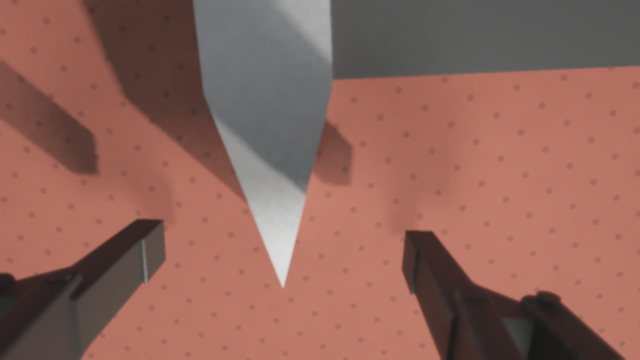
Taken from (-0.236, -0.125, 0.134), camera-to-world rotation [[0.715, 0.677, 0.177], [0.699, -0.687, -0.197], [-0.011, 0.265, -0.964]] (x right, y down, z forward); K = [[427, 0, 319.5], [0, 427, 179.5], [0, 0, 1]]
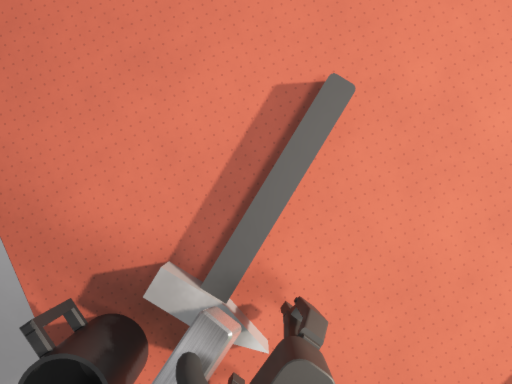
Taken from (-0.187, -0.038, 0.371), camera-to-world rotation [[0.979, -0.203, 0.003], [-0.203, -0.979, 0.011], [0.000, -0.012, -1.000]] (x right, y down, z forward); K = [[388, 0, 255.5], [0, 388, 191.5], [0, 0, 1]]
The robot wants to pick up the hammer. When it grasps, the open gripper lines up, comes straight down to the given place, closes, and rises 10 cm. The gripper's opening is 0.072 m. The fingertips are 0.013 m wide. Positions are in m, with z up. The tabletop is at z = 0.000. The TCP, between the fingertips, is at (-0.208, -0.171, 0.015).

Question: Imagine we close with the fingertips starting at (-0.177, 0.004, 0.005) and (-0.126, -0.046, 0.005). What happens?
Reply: It swings in the fingers, since they grip too far from its center of mass.
